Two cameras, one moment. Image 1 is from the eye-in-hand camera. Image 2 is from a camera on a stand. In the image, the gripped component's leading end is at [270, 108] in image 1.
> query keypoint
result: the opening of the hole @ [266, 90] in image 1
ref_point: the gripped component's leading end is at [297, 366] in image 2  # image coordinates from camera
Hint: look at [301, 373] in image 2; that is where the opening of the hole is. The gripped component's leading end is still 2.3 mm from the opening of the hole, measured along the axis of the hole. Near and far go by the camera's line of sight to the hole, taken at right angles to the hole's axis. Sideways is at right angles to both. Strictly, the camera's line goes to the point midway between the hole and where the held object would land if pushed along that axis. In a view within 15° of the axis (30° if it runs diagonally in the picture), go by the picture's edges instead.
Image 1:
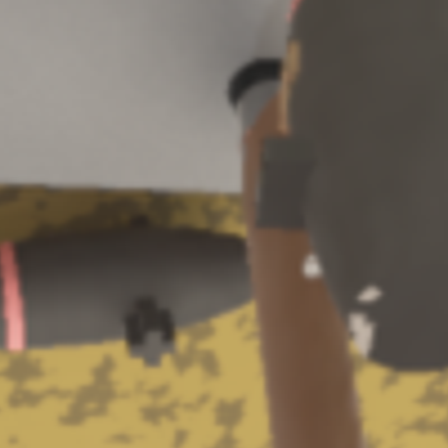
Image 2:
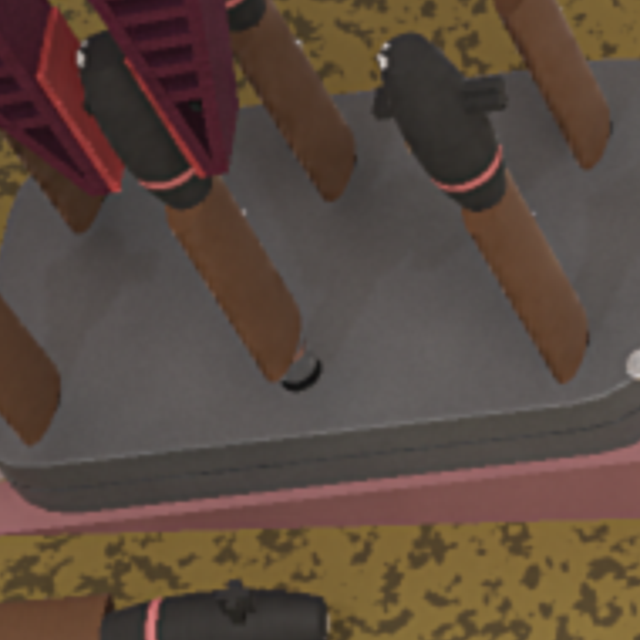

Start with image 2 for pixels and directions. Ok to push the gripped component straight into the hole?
Yes. It's lined up and straight, so push it straight in.
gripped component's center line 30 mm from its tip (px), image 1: [301, 333]
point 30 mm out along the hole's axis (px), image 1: [282, 310]
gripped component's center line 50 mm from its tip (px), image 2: [190, 194]
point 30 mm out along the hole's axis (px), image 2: [232, 273]
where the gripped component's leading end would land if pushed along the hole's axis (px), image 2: [302, 374]
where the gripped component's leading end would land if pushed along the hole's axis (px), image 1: [269, 93]
